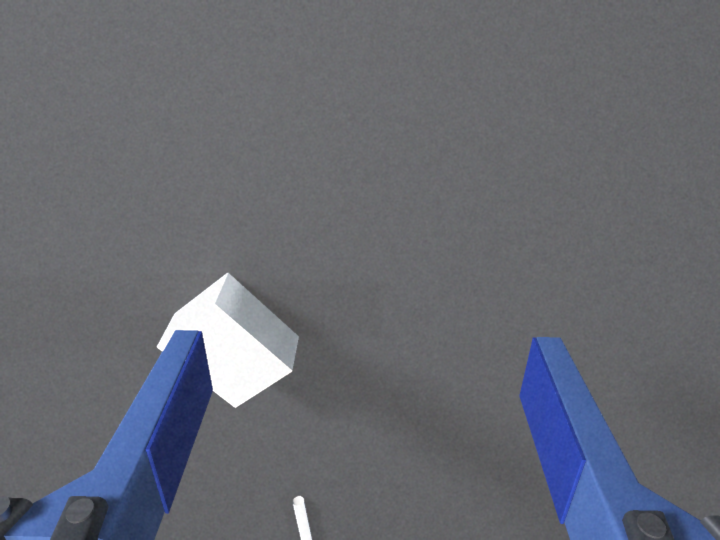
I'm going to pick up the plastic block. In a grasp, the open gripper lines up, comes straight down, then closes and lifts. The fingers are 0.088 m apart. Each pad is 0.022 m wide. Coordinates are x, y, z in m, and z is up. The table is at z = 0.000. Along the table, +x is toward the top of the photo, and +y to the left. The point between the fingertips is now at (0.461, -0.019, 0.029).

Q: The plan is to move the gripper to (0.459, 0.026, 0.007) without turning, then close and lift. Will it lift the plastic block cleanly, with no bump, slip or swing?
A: Yes

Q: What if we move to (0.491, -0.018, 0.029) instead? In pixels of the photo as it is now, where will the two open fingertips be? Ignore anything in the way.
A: (189, 270) and (544, 277)

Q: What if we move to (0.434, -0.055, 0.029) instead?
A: (341, 430) and (633, 436)

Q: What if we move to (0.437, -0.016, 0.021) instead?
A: (218, 404) and (499, 411)

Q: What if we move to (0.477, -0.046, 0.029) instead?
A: (303, 315) and (643, 322)
